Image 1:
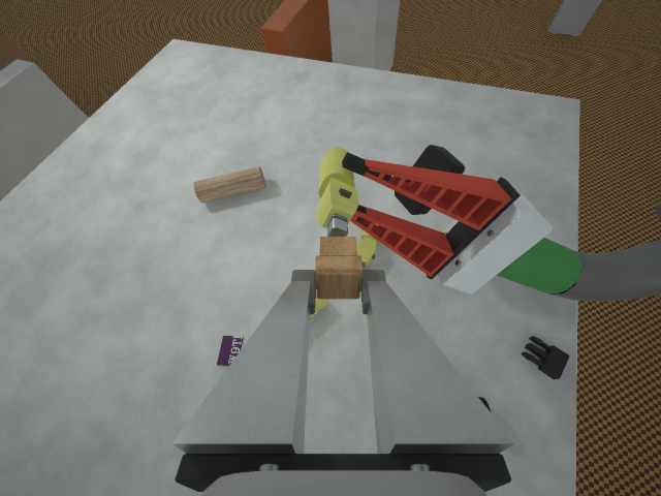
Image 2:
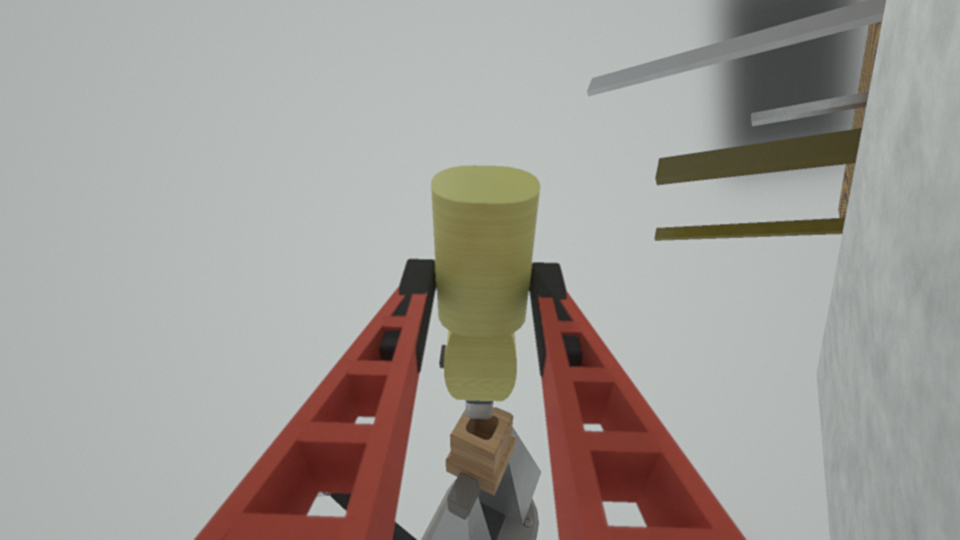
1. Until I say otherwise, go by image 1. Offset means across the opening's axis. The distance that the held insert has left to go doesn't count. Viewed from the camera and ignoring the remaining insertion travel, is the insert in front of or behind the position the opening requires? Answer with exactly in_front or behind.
in_front
